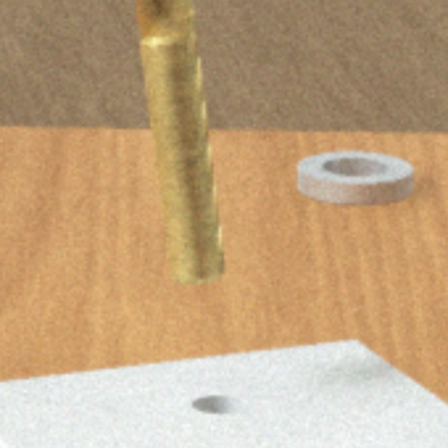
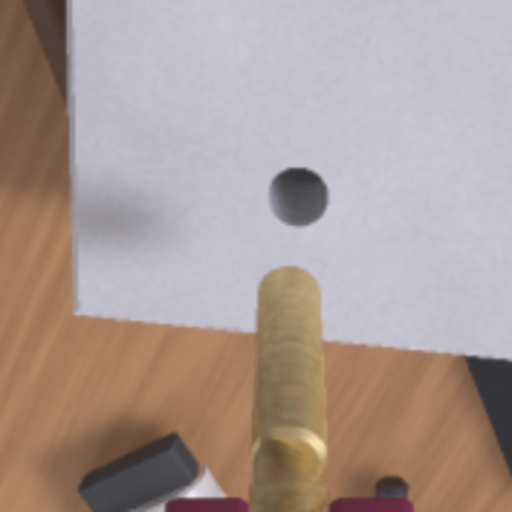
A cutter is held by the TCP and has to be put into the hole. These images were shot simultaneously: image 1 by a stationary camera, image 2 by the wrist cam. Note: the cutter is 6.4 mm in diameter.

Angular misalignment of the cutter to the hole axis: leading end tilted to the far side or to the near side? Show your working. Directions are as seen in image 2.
If it were straight, the cutter would be seen about 23° from end-on
It's seen about 30° from end-on
Its back end leans 30 - 23 = 7° to the far side, so its leading end points to the near side
Answer: near side
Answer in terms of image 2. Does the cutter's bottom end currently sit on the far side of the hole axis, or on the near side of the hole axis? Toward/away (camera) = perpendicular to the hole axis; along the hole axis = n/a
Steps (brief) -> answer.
Image 2: leading end at (289, 290), hole at (298, 197)
Image 1: leading end at (198, 279), hole at (220, 404)
Let g be the gap along the axis, d the offset away from image 2's camera, and s the offset to the right in image 2
s ≈ 1.3 mm
In image 2 it looks 9.1 mm out along the axis: 0.31 g + 0.95 d - 0.02 s = 9.1
In image 1 it looks 14.3 mm out along the axis: 0.94 g + 0.32 d - 0.08 s = 14.3
Solving: g = 13.6 mm, d = 5.2 mm
Answer: far side
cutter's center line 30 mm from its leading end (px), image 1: (165, 17)
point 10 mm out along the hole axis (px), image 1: (221, 321)
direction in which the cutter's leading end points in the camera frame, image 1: [0.10, 0.94, 0.32]
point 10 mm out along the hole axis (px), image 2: (290, 228)
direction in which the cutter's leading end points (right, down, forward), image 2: [0.00, -0.61, 0.79]
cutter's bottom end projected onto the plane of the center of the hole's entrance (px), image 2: (299, 244)
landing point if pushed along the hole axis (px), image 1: (197, 390)
